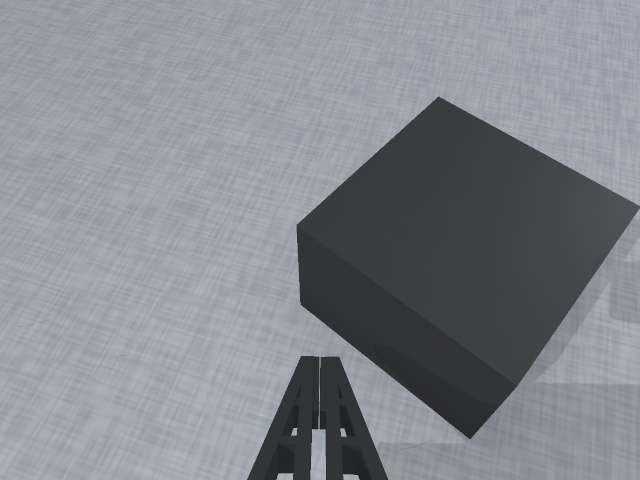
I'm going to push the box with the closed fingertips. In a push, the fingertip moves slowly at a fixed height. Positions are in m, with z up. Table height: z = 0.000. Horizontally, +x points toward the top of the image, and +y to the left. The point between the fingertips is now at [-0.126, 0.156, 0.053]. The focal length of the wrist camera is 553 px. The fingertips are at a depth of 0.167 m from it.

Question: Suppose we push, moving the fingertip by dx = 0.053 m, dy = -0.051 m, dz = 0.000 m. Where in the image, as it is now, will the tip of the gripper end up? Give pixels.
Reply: [463, 223]

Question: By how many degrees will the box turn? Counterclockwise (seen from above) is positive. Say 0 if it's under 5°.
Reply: 0

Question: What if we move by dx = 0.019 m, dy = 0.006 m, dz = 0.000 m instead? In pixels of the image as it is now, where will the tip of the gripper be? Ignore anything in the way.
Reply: [302, 308]

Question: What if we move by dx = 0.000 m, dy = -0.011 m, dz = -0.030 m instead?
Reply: [349, 397]
